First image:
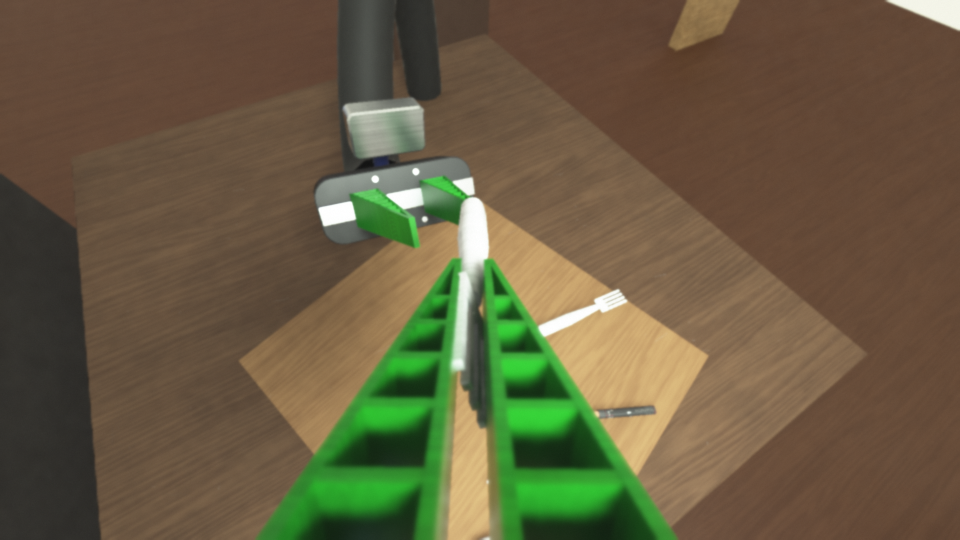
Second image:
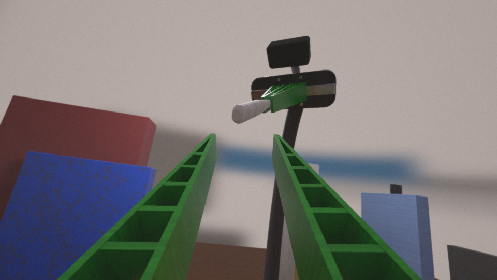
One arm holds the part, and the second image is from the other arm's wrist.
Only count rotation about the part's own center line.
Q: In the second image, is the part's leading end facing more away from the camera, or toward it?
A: toward
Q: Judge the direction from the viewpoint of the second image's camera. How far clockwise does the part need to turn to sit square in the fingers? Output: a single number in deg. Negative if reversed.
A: -18.3
